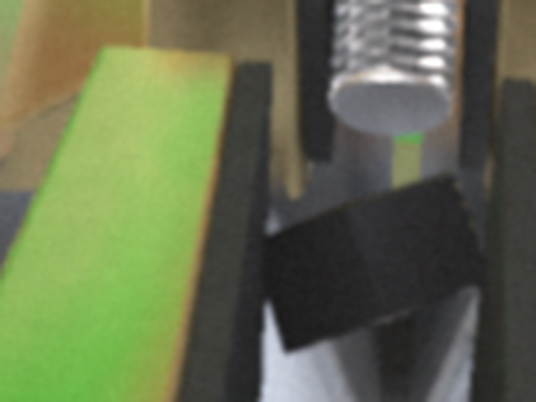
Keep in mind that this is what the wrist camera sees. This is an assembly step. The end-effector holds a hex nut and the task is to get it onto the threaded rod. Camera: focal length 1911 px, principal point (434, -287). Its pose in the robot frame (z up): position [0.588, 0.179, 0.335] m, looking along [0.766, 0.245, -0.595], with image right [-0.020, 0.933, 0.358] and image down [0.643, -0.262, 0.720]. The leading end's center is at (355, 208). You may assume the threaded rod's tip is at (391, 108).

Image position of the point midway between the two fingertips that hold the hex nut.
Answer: (376, 234)
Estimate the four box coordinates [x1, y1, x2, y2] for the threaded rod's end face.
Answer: [329, 77, 452, 137]
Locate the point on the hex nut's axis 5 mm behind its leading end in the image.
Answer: (390, 315)
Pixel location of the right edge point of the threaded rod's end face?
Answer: (453, 111)
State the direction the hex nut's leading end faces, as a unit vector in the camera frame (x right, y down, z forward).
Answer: [-0.33, -0.90, 0.29]
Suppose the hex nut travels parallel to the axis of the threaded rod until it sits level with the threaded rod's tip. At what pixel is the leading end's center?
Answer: (361, 123)
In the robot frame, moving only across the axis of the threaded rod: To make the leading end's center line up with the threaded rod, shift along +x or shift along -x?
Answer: -x
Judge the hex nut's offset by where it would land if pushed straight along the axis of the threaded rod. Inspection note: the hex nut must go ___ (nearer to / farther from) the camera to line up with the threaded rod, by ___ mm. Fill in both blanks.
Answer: Nearer to, 1.6 mm
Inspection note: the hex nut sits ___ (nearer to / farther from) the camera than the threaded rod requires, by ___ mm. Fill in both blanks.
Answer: Farther from, 1.6 mm
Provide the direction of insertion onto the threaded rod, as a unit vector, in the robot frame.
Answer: [0.00, 0.39, -0.92]
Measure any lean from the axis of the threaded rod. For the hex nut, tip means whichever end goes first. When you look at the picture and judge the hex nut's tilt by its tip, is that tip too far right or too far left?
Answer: The tip is too far left.
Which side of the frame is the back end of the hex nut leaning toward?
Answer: Right
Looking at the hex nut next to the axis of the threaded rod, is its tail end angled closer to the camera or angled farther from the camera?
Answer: farther
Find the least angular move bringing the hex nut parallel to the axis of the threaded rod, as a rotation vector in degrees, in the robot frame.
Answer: [22, -19, -8]
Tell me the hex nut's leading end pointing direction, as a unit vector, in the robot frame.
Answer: [-0.35, 0.00, -0.94]
